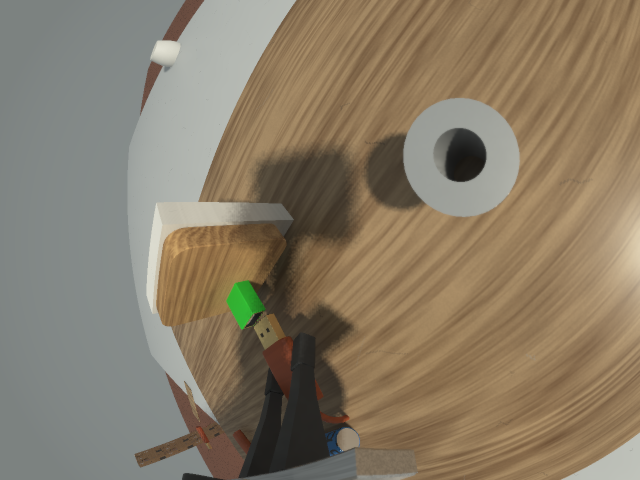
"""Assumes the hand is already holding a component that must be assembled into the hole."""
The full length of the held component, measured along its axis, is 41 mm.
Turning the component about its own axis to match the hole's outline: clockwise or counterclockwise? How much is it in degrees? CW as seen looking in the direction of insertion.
Counterclockwise, 5°
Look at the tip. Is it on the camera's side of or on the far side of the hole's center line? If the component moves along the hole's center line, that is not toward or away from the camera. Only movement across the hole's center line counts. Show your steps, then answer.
Tip at (263, 320), hole at (253, 320)
Gap along the axis ≈ 1.6 mm
Pushed straight in, it lands at (261, 317)
Its miss has a component of 1.6 px away from the camera
Scale that way ≈ 0.7 px/mm
Offset = 1.6 / 0.7 = 2.3 mm
So: Far side
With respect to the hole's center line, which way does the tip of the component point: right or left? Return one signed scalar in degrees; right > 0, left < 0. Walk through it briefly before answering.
Tip at (263, 320)
20 mm back along its center line: (284, 361)
If it were straight, that would be at (288, 358)
The difference has a component of 4.3 px left
At about 2.37 px/mm, that's 4.3 / 2.37 = 1.8 mm
Its back end leans asin(1.8 / 20) = 5° that way, so its tip points right
So: 5
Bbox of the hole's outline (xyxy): [244, 311, 263, 328]
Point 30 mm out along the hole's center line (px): (291, 379)
